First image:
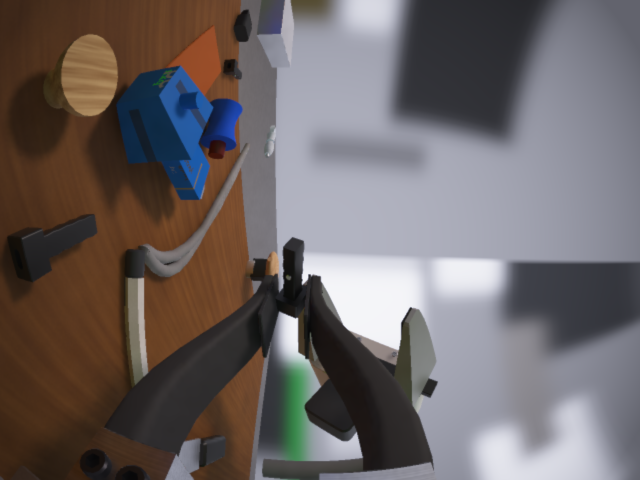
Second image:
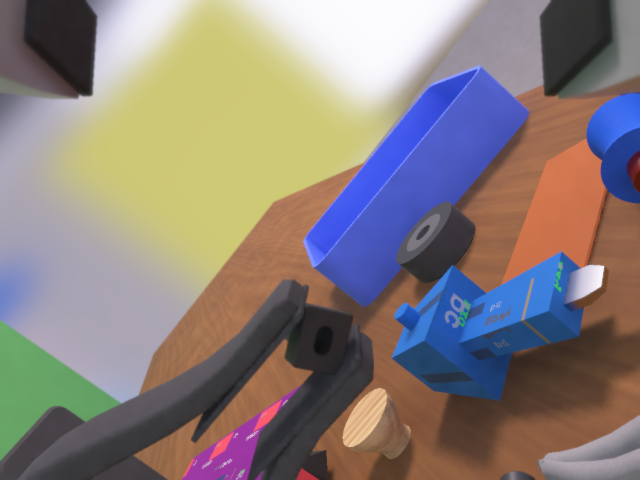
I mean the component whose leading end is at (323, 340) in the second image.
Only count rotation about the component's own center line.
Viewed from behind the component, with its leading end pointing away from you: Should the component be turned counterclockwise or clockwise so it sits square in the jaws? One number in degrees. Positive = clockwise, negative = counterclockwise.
-24
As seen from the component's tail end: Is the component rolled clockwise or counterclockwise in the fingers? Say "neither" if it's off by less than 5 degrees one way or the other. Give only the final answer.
clockwise
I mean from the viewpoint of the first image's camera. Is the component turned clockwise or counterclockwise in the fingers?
clockwise
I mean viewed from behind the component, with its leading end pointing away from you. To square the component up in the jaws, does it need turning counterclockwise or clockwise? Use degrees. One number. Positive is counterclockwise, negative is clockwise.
24
